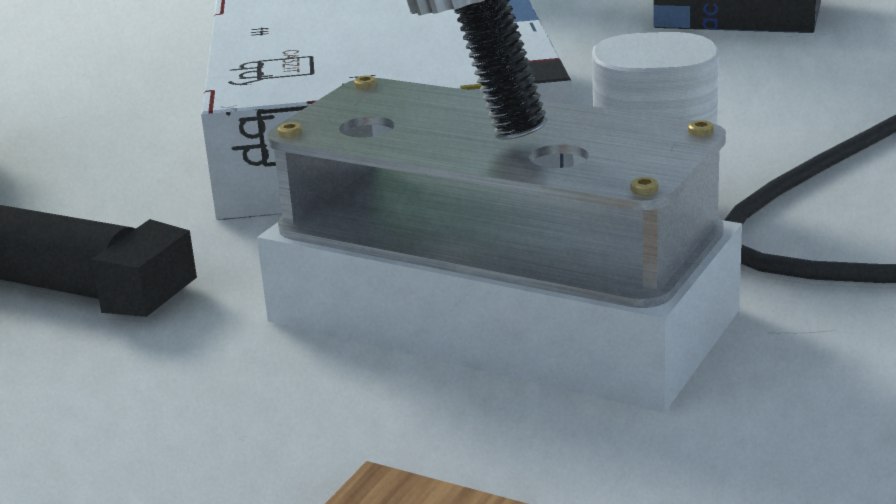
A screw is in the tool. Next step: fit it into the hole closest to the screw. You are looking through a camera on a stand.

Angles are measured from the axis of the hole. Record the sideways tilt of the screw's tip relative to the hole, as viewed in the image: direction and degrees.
Right, 15°
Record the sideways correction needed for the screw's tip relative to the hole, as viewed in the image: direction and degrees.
Left, 15°
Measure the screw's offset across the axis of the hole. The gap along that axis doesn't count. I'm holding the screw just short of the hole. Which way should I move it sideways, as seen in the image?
Right.
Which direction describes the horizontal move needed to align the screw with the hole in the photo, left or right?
Right
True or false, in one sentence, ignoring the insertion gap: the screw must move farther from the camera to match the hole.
False, it must not move farther from the camera.
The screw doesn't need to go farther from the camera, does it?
No, it doesn't.
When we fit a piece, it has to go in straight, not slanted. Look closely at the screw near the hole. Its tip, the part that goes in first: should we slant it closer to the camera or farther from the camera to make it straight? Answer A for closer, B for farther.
B
